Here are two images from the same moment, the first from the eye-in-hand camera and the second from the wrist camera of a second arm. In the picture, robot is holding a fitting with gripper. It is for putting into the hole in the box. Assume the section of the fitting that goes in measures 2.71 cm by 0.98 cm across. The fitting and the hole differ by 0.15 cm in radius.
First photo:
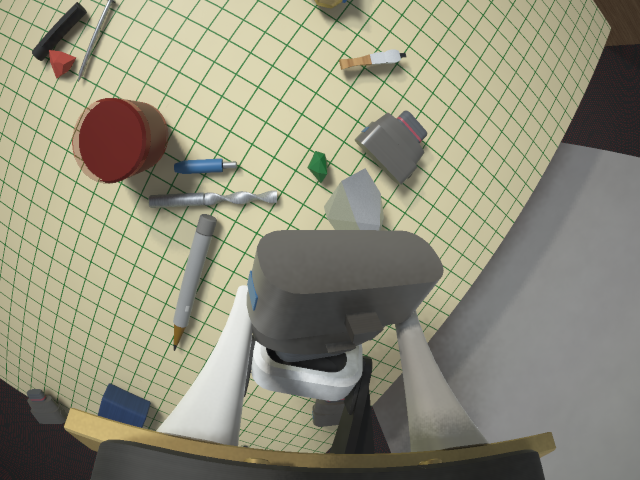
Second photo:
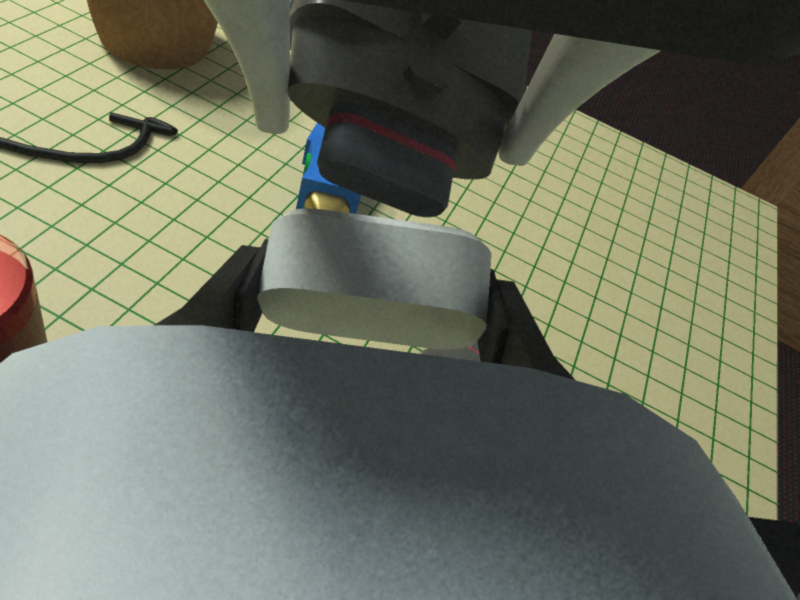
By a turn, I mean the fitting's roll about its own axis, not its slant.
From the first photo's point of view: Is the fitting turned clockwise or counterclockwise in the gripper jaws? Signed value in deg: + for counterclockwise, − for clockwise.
18

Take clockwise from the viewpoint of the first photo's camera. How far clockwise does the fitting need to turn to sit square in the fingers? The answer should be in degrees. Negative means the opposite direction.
18
